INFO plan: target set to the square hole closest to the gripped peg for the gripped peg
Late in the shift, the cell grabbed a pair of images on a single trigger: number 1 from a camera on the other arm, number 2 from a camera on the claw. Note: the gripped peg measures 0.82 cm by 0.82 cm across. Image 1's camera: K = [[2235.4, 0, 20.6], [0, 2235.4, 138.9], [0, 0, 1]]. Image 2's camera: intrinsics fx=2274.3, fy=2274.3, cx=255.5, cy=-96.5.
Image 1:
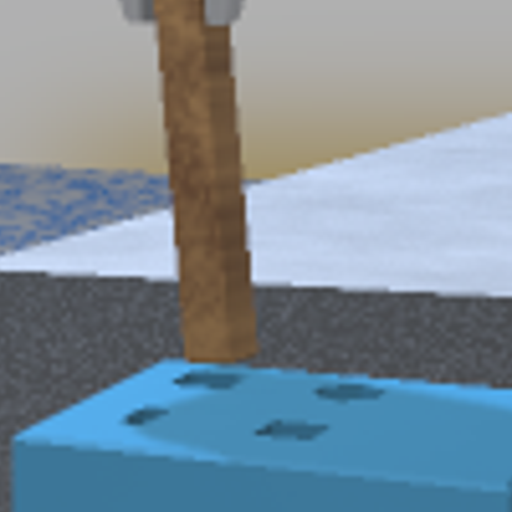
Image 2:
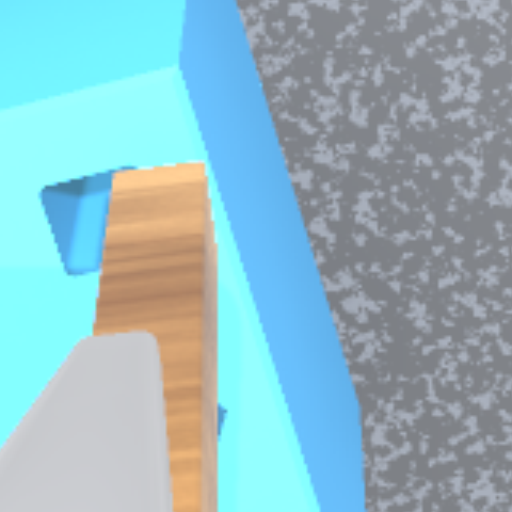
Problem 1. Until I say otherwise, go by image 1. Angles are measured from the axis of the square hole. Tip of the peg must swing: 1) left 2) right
1
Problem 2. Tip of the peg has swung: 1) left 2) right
2
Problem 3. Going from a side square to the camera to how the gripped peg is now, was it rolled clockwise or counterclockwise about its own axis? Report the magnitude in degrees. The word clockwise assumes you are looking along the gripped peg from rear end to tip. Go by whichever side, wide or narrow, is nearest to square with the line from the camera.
Can't tell exactly from this view: somewhere between 63° clockwise and 20° clockwise. A closer look or another angle would help.
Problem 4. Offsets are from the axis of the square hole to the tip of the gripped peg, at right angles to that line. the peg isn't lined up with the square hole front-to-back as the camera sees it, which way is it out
back, away from the camera
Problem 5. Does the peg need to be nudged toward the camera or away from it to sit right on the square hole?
Toward it
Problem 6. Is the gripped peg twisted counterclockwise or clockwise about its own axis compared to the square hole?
Clockwise
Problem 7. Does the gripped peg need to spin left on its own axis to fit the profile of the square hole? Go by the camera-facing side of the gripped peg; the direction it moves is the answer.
No
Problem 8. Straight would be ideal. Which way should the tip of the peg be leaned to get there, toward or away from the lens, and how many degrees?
Away from the lens, 6°
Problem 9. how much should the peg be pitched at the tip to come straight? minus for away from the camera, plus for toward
-6°
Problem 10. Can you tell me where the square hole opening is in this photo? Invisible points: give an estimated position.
[209, 380]
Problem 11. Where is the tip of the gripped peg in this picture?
[222, 359]
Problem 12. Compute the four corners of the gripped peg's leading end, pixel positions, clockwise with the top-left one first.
[184, 363], [212, 356], [259, 355], [231, 363]
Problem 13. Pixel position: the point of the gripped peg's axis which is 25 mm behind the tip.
[207, 193]
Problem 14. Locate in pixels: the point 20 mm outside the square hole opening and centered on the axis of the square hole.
[207, 246]
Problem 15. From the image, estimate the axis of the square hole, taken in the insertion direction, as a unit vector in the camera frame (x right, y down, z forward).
[0.02, 0.99, 0.12]
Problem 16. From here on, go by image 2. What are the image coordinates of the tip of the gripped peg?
[165, 208]
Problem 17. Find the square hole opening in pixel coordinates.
[101, 221]
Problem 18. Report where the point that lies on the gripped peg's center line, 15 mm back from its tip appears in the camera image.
[161, 269]
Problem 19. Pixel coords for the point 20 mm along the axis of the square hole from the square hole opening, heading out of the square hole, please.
[82, 331]
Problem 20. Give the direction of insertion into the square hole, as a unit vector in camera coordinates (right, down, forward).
[0.01, -0.32, 0.95]
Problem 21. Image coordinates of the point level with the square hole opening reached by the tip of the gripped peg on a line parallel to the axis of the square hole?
[166, 200]
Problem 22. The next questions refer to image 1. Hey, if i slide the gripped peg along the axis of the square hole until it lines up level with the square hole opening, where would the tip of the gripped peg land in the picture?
[222, 371]
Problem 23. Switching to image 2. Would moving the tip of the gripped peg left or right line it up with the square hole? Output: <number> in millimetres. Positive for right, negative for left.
-5.5
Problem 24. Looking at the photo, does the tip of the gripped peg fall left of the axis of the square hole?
No
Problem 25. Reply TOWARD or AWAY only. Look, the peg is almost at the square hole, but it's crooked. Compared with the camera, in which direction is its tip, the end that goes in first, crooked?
AWAY
